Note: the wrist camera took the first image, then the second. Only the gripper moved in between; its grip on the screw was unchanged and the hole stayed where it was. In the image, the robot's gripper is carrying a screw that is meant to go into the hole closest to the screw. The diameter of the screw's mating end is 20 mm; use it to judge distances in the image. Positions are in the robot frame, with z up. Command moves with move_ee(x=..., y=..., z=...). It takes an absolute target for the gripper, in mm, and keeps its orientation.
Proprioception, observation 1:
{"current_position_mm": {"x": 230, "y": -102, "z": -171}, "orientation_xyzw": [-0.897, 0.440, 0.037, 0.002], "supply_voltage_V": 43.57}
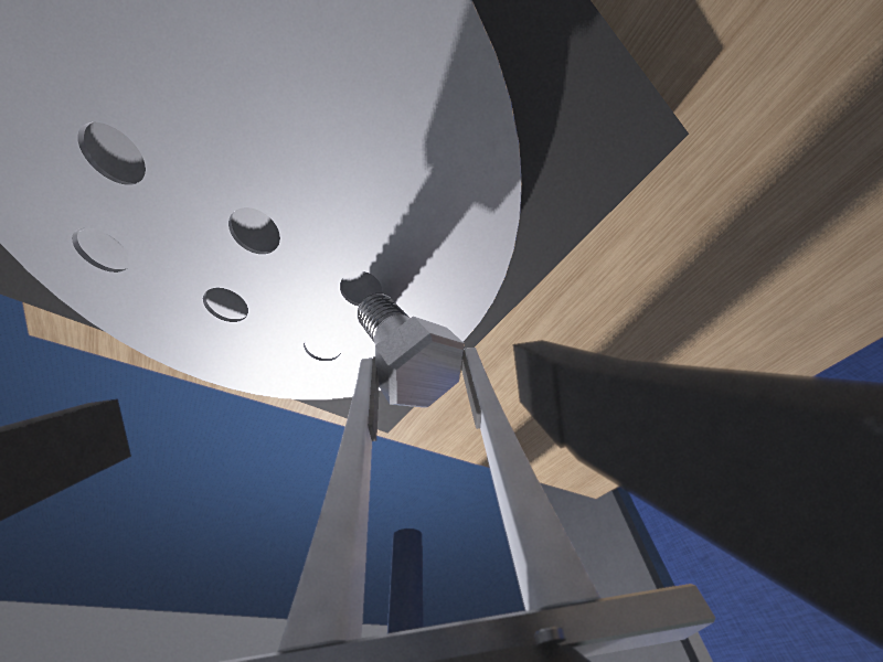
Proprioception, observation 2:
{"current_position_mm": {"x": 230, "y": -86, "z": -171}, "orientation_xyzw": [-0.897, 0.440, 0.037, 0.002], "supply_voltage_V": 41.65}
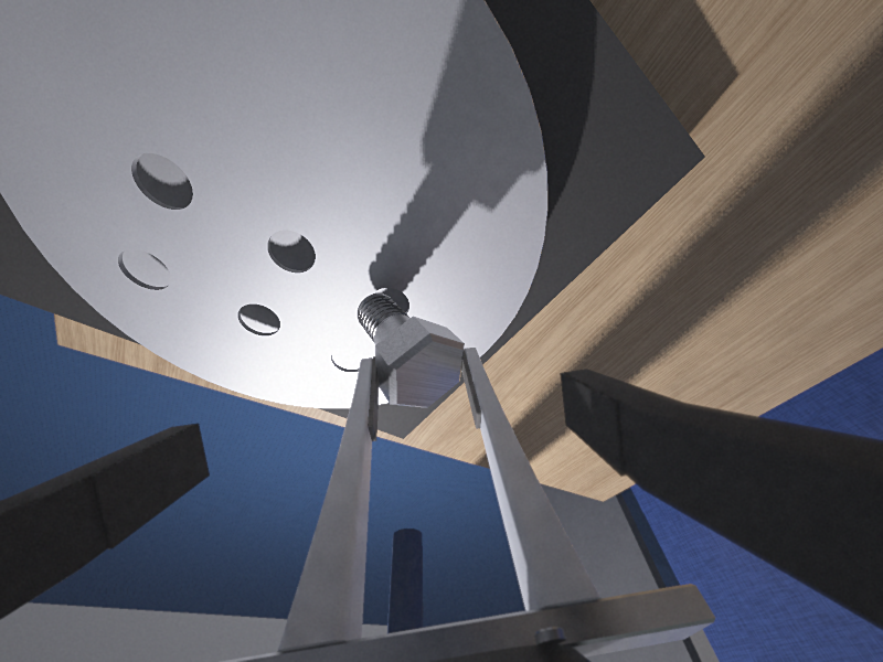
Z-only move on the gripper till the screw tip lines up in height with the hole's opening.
move_ee(x=230, y=-86, z=-178)
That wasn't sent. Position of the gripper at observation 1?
{"x": 230, "y": -102, "z": -171}
